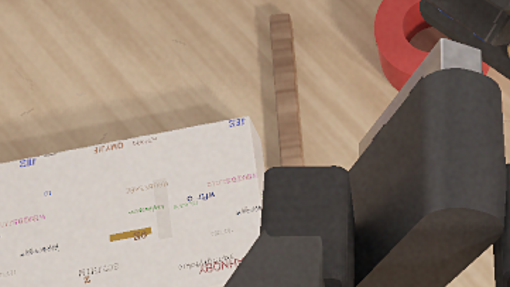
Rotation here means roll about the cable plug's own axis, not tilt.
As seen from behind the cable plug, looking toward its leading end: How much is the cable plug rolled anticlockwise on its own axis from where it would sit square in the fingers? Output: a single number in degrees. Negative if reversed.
-27

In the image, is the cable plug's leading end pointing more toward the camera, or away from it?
away
